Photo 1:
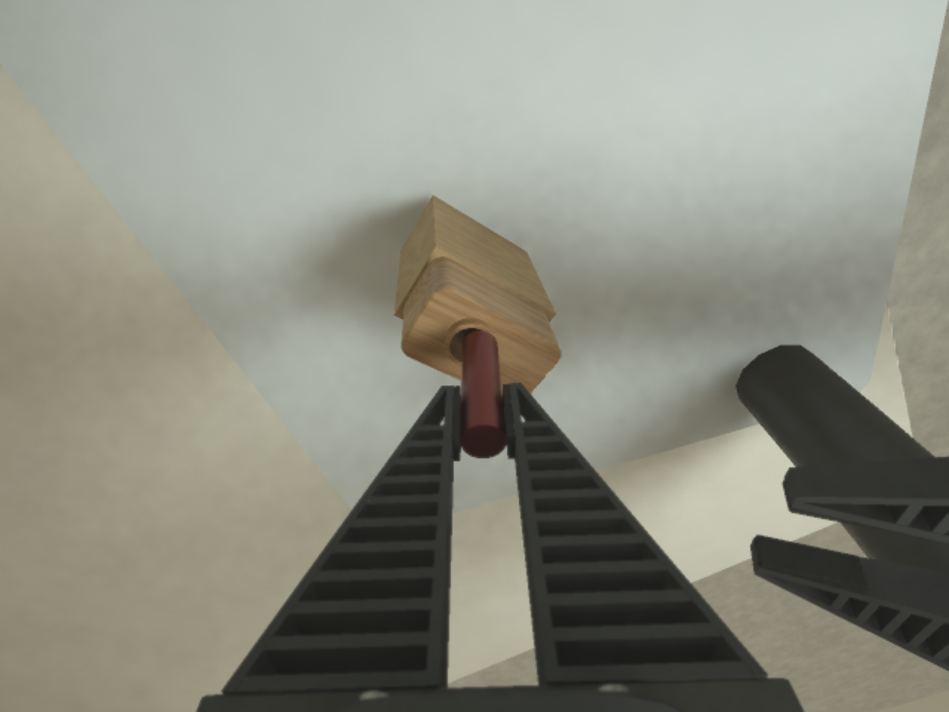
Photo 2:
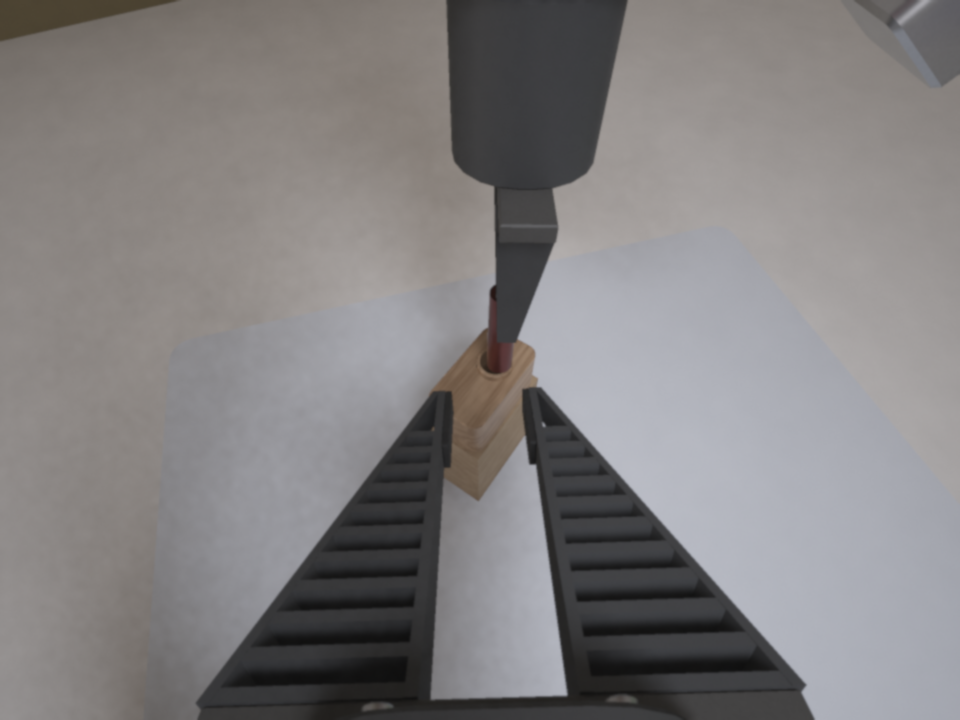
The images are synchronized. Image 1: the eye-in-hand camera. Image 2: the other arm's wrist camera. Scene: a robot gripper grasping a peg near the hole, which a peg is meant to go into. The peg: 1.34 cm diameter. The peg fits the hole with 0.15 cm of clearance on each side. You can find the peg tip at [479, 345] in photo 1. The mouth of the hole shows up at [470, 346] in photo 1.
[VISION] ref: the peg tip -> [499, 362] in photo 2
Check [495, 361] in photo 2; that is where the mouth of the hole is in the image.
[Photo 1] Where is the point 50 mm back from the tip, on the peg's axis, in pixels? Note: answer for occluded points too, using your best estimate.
[483, 438]

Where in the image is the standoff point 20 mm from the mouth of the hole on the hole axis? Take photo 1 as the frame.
[475, 377]

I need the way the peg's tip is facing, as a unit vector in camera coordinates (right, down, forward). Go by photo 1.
[-0.01, -0.56, 0.83]

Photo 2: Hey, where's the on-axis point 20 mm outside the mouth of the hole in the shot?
[496, 339]

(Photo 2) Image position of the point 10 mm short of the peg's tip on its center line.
[500, 351]

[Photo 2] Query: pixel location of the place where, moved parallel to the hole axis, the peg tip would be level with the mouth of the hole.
[499, 366]

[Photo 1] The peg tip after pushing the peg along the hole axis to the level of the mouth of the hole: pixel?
[478, 340]

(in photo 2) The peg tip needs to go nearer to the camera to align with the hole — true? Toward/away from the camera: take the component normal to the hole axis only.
No

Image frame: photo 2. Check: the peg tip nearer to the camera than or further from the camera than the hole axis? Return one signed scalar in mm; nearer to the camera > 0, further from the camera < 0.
3.1

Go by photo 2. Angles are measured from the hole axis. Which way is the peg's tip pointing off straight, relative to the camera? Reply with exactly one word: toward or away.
toward
